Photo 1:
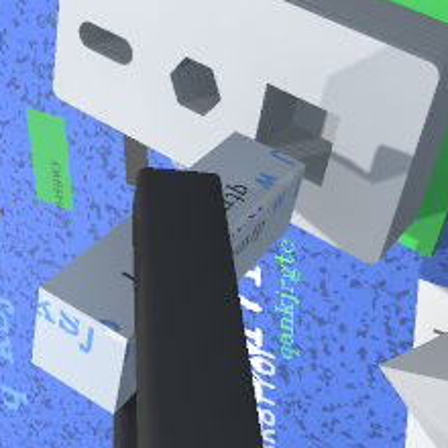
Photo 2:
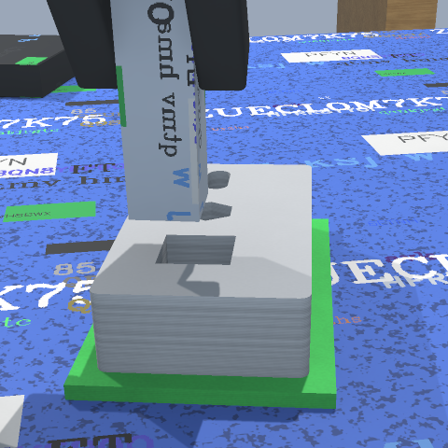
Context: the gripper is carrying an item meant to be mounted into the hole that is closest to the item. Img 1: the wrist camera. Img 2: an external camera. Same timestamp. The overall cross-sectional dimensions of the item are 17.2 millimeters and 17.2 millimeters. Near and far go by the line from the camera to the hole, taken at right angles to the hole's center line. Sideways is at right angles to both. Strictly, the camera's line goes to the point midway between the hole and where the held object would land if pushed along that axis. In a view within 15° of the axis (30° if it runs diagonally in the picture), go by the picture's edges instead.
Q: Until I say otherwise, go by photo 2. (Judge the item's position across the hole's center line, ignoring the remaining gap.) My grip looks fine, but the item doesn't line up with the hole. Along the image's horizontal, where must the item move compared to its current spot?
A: To the right of it.

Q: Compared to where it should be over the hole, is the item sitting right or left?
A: left

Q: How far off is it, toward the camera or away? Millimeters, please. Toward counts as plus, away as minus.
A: -0.9 mm

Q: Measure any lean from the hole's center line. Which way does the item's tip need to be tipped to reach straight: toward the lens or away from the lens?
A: Toward the lens, by 4°.
